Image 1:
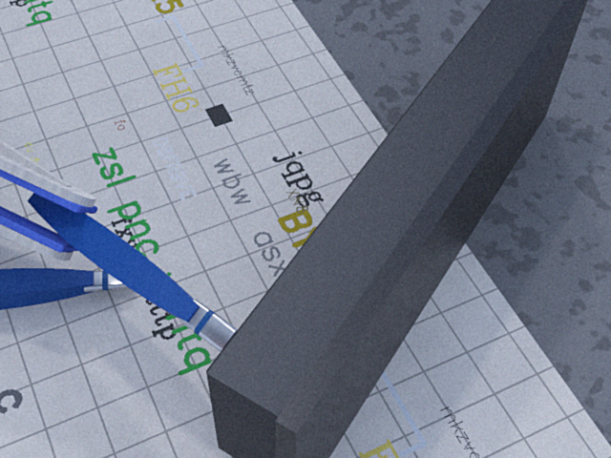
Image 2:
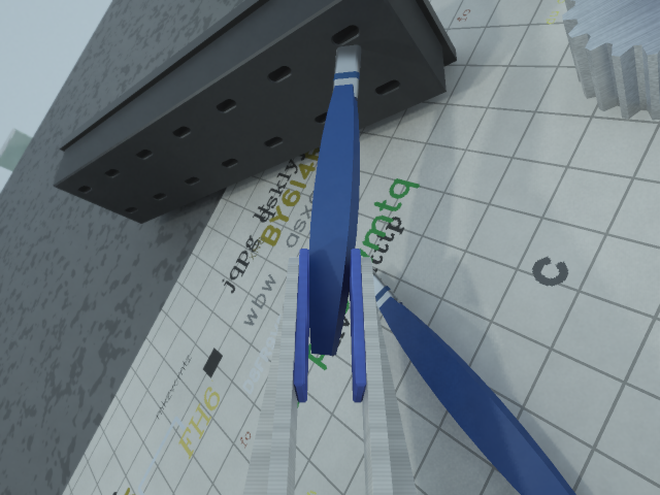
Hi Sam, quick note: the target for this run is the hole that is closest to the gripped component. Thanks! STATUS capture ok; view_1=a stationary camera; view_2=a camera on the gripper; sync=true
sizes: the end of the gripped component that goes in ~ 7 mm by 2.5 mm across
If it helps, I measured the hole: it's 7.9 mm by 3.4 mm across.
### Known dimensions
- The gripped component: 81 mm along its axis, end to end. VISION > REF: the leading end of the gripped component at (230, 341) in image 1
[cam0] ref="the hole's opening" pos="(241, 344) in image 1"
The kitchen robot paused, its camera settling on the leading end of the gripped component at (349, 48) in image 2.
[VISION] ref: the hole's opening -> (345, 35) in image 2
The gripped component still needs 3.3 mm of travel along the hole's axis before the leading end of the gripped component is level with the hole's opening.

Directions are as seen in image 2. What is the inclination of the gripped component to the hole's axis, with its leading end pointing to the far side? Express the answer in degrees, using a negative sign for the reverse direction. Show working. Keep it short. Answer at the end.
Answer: If it were straight, the gripped component would be seen about 41° from end-on
It's seen about 53° from end-on
Its rear end leans 53 - 41 = 12° to the far side, so its leading end points to the near side
So: -12
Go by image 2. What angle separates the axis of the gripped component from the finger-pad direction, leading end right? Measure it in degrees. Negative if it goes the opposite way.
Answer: 5
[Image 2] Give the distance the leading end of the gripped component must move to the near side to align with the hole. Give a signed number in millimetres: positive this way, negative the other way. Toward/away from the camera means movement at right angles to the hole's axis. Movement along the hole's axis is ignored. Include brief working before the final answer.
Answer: Image 2: leading end at (349, 48), hole at (345, 35)
Image 1: leading end at (230, 341), hole at (241, 344)
Let g be the gap along the axis, d the offset away from image 2's camera, and s the offset to the right in image 2
s ≈ 1.0 mm
In image 2 it looks 3.1 mm out along the axis: 0.64 g + 0.77 d = 3.1
In image 1 it looks 2.7 mm out along the axis: 0.96 g - 0.29 d - 0.07 s = 2.7
Solving: g = 3.3 mm, d = 1.3 mm
So: 1.3
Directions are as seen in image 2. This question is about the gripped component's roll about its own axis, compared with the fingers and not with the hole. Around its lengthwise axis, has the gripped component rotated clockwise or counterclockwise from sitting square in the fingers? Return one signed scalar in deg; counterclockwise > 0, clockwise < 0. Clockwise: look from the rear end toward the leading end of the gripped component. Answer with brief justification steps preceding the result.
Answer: Across its leading end, its midline runs from (336, 50) to (361, 47)
Square in the fingers, that would run from (336, 47) to (361, 49)
So it's rolled about 16° counterclockwise
So: 16
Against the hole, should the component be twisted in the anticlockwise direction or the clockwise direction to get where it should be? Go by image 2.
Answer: anticlockwise
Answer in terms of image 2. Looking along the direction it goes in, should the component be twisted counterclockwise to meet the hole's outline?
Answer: Yes.
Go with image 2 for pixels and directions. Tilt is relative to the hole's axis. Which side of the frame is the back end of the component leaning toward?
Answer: Left
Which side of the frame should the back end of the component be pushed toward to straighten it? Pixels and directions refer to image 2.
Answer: Right
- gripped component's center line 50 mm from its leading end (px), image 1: (102, 246)
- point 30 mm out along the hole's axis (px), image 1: (143, 287)
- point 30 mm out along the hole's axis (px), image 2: (342, 123)
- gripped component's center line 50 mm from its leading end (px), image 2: (334, 226)
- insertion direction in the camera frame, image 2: [0.04, -0.91, 0.41]
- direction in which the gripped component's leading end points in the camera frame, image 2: [0.08, -0.98, 0.20]
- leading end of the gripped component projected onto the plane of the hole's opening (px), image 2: (349, 39)
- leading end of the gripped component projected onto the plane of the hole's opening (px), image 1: (241, 348)
